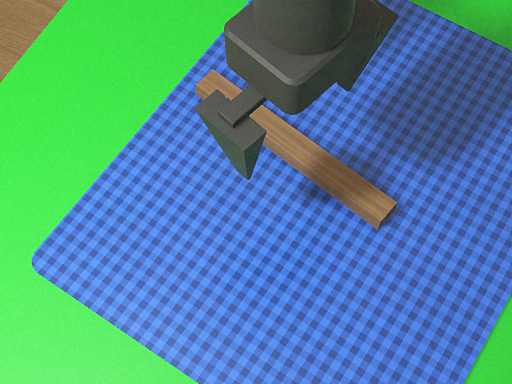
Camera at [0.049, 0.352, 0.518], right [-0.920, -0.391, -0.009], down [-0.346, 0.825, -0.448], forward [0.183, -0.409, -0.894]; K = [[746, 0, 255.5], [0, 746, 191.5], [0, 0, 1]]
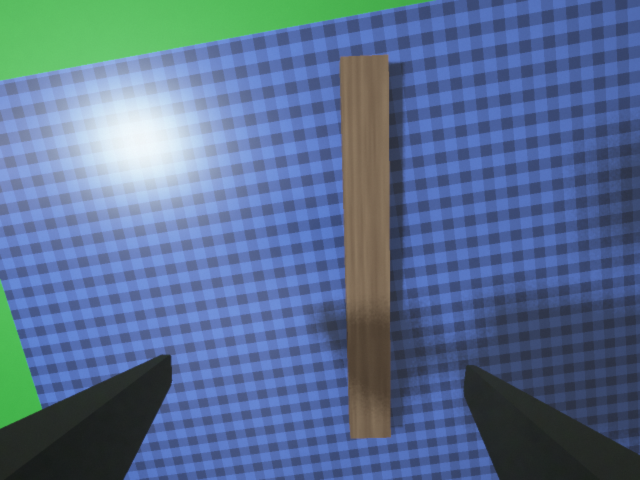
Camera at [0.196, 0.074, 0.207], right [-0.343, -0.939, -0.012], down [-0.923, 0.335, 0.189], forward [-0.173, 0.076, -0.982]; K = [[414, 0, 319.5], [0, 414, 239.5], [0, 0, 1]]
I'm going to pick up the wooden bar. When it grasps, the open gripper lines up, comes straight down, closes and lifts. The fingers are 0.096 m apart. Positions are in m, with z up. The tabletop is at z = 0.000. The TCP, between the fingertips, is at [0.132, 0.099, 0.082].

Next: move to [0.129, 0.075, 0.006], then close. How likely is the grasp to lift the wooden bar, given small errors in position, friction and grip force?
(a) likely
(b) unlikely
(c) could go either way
a

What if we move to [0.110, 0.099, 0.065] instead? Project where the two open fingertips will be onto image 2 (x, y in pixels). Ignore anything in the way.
[212, 396] and [465, 405]

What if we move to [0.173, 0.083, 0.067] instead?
[183, 227] and [461, 236]

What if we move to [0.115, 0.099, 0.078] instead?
[196, 405] and [474, 415]

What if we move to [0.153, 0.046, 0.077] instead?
[302, 249] and [602, 259]

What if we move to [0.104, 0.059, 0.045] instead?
[317, 351] and [546, 359]

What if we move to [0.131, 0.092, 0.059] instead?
[211, 333] and [462, 342]

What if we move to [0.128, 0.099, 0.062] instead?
[195, 351] and [449, 360]
